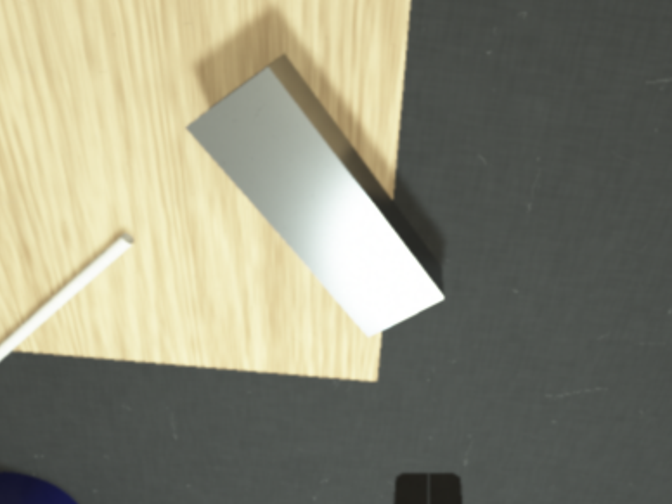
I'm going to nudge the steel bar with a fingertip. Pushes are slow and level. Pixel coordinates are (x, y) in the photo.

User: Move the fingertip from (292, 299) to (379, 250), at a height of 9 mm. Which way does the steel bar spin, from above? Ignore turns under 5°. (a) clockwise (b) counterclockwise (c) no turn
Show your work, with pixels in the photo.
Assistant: In the photo, it goes mostly right.
The center of mass is at (329, 206). Projected to the push's height, it's at (331, 202).
The push's line passes below the center of mass.
Pushing right, below the center of mass, turns it counterclockwise.
Answer: b
